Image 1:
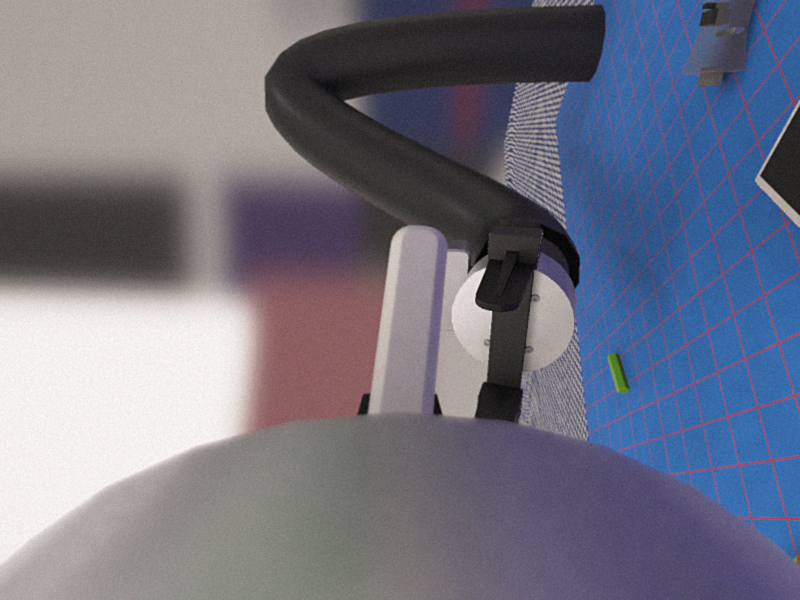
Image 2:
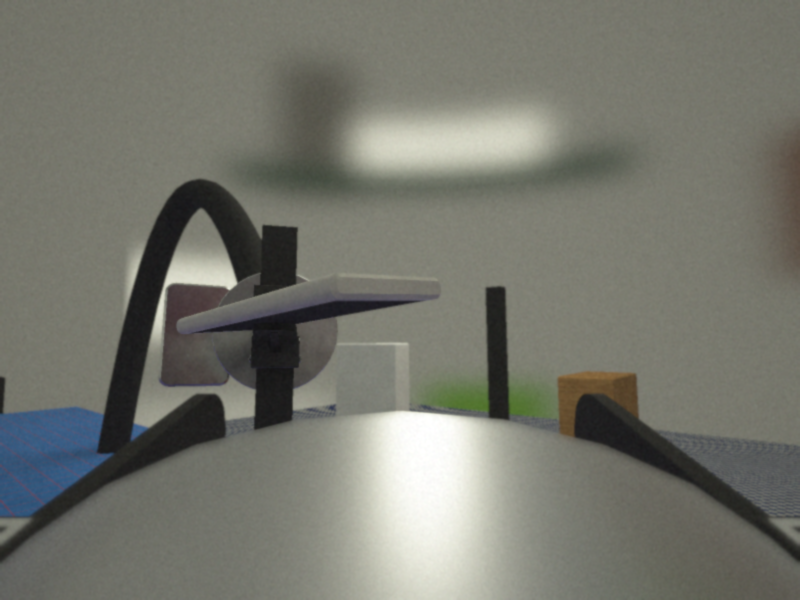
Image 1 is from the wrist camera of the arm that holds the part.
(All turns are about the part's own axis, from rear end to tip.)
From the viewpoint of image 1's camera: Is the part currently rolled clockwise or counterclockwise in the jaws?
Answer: clockwise

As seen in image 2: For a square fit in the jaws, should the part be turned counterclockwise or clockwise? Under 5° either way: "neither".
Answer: clockwise

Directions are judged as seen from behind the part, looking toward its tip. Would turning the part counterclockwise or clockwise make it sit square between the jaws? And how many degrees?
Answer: 7° counterclockwise
